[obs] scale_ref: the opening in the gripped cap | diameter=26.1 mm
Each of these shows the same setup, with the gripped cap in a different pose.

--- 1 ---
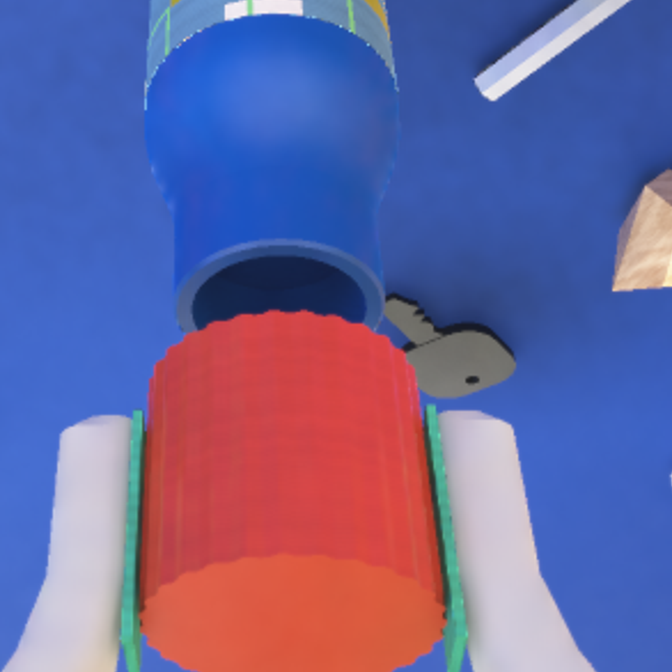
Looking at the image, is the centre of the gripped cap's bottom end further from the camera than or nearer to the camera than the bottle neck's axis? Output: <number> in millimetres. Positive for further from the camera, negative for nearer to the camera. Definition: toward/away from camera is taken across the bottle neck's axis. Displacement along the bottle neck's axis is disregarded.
0.0
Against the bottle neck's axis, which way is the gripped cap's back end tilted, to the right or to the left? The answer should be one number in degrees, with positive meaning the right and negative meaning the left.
0
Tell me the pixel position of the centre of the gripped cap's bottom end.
(281, 391)
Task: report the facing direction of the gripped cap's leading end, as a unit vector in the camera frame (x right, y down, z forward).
[0.03, -0.72, 0.70]

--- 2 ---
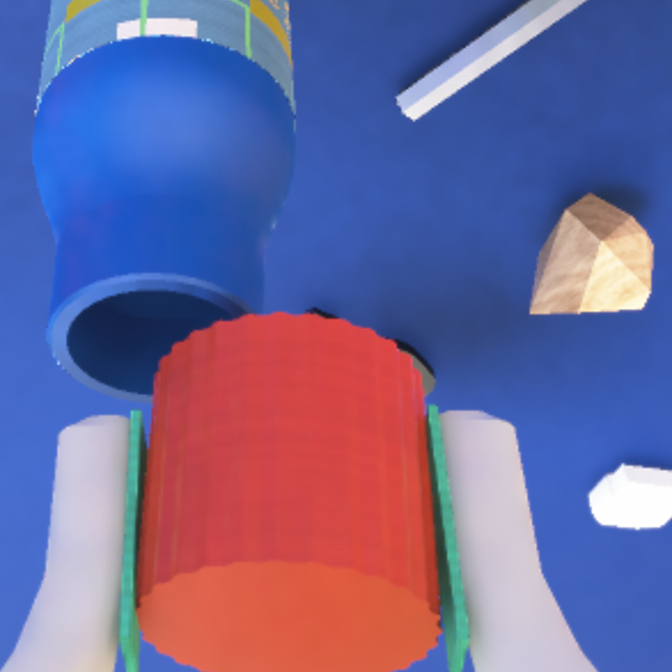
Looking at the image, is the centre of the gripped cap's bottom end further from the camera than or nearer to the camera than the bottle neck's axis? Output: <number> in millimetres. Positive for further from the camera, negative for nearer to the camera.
1.7
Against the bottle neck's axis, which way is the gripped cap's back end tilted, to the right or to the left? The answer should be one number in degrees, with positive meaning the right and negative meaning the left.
-2
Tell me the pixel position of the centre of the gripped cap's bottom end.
(287, 390)
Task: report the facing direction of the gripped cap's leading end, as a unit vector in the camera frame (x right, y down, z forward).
[0.07, -0.74, 0.67]

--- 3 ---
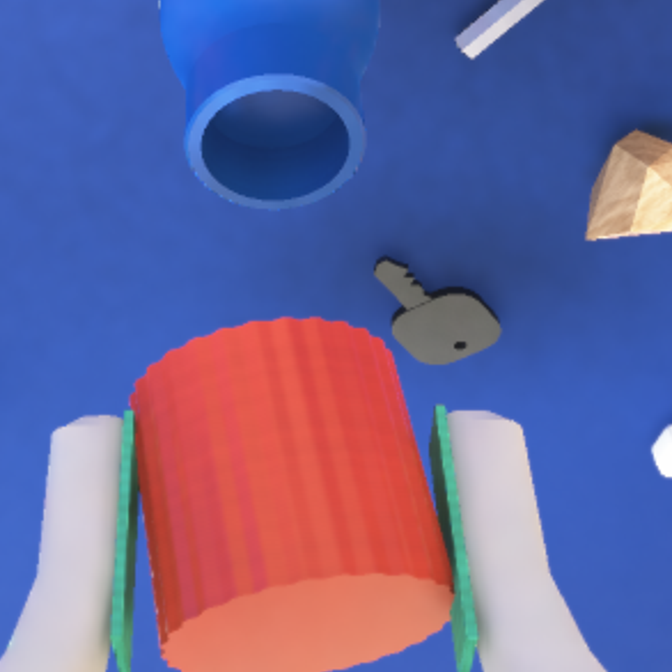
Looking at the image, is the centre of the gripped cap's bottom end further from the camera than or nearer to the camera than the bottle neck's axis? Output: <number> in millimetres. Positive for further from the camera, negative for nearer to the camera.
-3.0
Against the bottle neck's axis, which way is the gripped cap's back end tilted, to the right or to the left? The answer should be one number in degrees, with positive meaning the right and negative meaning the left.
9
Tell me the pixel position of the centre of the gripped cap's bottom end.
(261, 388)
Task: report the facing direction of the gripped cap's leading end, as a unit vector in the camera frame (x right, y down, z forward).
[-0.13, -0.78, 0.62]

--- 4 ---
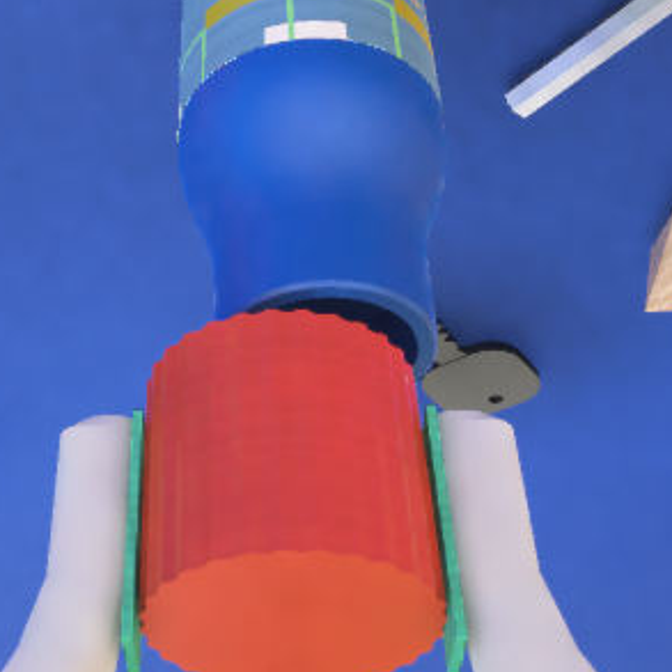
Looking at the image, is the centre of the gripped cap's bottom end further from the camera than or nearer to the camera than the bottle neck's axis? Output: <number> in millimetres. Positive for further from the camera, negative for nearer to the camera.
2.5
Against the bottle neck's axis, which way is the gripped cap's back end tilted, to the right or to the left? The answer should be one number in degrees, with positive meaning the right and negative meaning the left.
1
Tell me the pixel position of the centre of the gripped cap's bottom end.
(279, 392)
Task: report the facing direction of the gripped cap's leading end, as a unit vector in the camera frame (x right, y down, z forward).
[0.02, -0.71, 0.71]

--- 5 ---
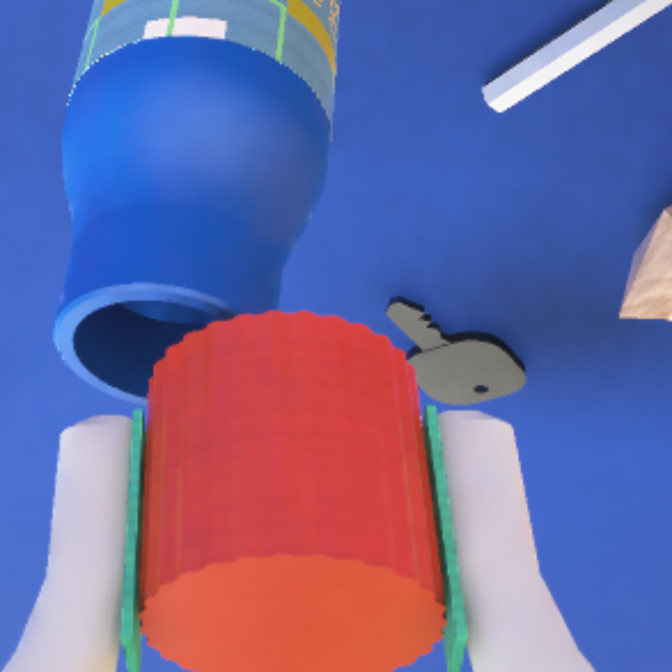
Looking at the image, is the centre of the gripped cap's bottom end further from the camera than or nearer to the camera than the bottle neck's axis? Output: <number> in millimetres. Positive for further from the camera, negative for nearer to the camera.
1.7
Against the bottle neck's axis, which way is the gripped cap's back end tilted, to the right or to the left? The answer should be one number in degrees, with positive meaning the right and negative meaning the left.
6
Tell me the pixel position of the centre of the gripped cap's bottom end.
(281, 391)
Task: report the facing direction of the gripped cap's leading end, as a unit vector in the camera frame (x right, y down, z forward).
[0.03, -0.72, 0.70]
